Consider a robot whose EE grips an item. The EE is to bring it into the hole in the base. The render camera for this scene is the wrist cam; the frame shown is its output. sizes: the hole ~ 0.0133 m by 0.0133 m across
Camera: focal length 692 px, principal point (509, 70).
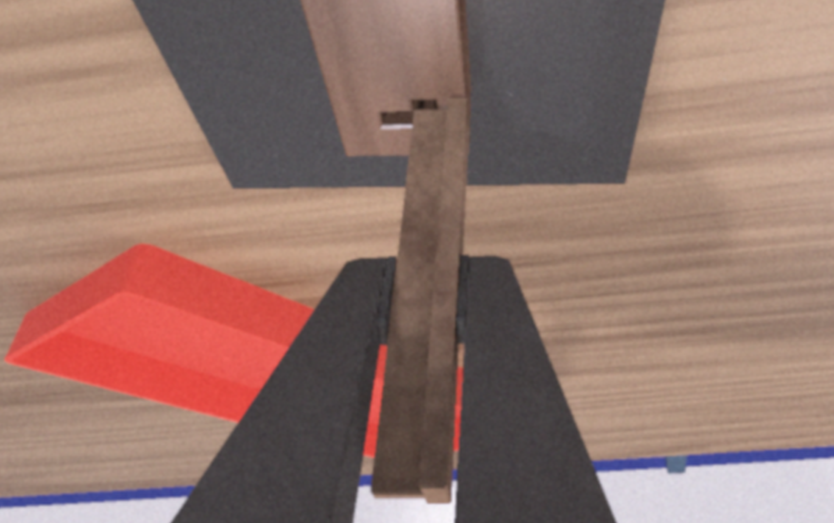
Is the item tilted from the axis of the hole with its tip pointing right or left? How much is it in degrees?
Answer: 1° right

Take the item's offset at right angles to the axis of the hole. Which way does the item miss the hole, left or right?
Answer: right

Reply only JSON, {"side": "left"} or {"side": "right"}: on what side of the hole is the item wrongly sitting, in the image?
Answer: {"side": "right"}

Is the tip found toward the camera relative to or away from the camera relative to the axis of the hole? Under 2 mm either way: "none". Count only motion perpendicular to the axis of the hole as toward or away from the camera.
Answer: Toward

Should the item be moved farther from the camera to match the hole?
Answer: Yes

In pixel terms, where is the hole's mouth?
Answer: (409, 119)

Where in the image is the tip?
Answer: (441, 113)

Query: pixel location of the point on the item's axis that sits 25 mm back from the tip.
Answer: (433, 213)

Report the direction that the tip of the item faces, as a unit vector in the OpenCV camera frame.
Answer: [0.00, -0.74, 0.68]

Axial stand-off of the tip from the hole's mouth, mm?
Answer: 2 mm

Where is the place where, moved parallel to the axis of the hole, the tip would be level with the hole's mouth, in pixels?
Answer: (442, 105)
